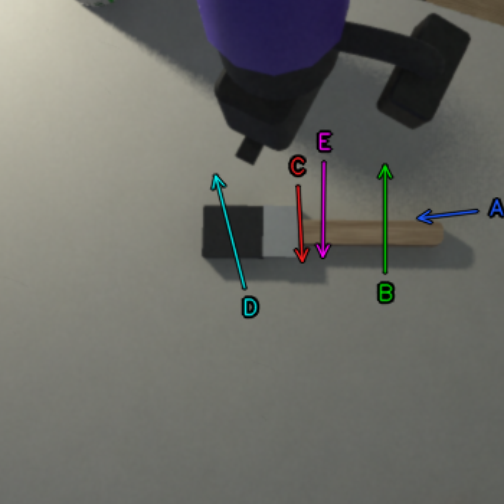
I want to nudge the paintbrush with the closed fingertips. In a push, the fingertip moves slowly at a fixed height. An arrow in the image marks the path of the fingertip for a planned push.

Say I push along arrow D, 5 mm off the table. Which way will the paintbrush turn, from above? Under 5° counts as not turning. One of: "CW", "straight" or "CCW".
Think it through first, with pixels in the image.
The push goes from [244, 287] to [215, 176].
In the image, it goes mostly up.
The center of mass is at [303, 232].
The push's line passes left of the center of mass.
Pushing up, left of the center of mass, turns it clockwise.
Answer: CW
